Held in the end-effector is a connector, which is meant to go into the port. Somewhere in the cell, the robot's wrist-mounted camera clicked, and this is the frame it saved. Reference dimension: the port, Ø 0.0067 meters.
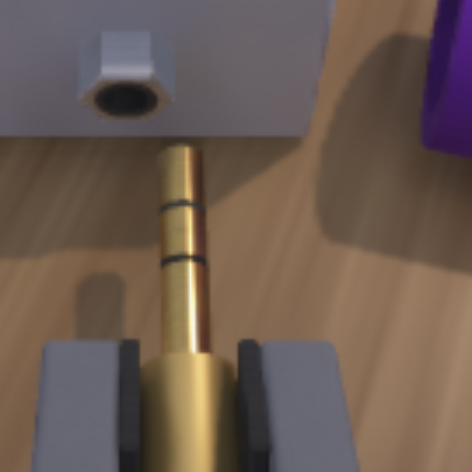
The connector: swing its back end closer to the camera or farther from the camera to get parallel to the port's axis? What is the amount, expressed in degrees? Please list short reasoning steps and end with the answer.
Tip at (181, 151)
30 mm back along its center line: (187, 370)
If it were straight, that would be at (187, 370)
The difference has a component of 0.1 px closer to the camera
At about 3.08 px/mm, that's 0.1 / 3.08 = 0.0 mm
Its back end leans asin(0.0 / 30) = 0° that way
Final answer: 0 deg
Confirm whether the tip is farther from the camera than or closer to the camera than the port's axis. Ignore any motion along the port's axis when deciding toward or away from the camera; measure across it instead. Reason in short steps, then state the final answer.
Tip at (181, 151), port at (126, 100)
Gap along the axis ≈ 6.3 mm
Pushed straight in, it lands at (180, 113)
Its miss has a component of 13.3 px farther from the camera
Scale that way ≈ 3.79 px/mm
Offset = 13.3 / 3.79 = 3.5 mm
Final answer: Farther
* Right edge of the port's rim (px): (149, 100)
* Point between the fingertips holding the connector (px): (187, 390)
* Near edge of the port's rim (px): (125, 87)
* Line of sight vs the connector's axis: 60 deg
